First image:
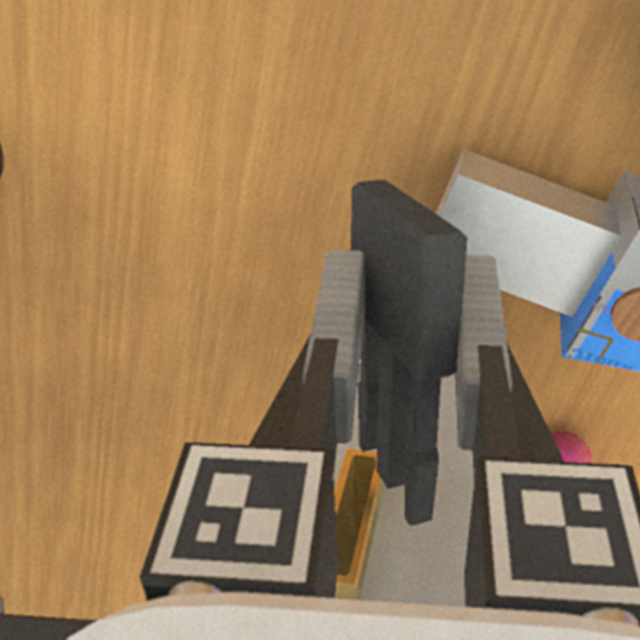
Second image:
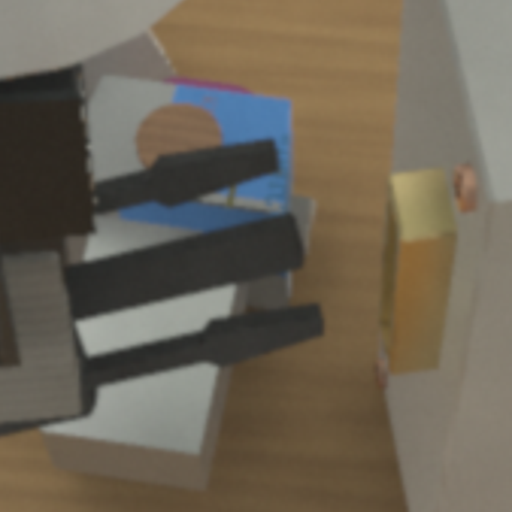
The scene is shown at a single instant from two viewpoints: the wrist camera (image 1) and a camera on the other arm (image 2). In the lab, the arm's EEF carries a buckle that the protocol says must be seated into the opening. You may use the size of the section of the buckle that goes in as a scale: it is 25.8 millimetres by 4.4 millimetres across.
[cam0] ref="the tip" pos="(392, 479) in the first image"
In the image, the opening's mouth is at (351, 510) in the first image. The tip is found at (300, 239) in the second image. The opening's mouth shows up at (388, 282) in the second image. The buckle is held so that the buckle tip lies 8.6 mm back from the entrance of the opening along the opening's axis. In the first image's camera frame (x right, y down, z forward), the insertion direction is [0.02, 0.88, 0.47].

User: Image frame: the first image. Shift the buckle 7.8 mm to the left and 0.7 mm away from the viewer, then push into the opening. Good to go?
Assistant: Not yet. Tilt the buckle's rear end 3° to the left and 10° toward the viewer, pivoting on its tip. Twist it 34° clockwise, as seen from its rear end. Then make that move, and slide it straight in.
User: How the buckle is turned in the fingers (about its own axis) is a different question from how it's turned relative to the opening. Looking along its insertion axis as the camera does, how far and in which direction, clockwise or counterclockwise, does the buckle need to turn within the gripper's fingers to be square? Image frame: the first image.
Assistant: It needs to turn 26° clockwise in the fingers.
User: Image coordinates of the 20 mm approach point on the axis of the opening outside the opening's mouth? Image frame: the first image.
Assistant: (347, 431)
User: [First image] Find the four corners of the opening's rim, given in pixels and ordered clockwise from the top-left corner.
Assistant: (353, 454), (377, 457), (348, 576), (320, 571)
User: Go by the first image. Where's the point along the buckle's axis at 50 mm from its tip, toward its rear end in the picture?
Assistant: (403, 215)
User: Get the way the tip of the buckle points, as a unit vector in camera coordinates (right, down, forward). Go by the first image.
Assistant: [-0.02, 0.95, 0.31]
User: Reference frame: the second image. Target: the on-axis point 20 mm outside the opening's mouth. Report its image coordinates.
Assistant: (209, 308)
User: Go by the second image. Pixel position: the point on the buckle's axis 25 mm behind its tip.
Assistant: (88, 289)
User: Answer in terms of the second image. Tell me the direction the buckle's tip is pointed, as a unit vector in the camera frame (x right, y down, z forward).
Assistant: [0.97, -0.21, -0.12]
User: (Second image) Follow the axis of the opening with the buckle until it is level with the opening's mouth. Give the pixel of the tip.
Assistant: (375, 228)
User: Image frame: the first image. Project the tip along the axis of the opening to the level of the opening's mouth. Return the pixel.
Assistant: (393, 512)
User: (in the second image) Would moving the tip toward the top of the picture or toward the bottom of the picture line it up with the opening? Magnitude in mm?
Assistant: Down, 6.1 mm
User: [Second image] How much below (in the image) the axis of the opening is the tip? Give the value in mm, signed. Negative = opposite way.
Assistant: -6.1
